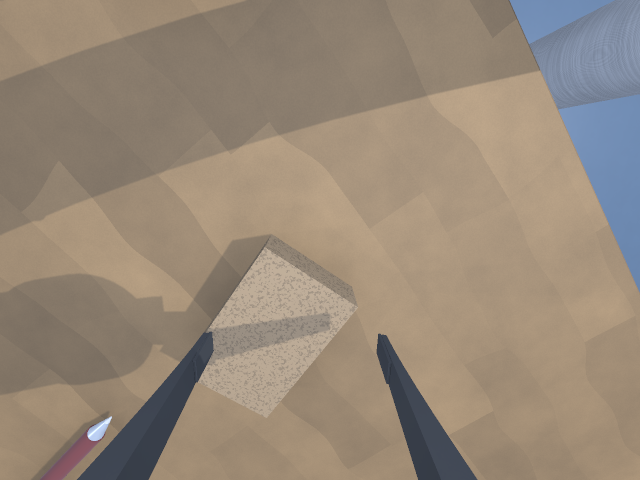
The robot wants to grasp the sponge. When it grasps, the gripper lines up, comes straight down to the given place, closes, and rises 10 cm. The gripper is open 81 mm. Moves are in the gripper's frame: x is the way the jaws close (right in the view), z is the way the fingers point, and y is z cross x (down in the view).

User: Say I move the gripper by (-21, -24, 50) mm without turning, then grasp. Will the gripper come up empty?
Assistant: Yes.
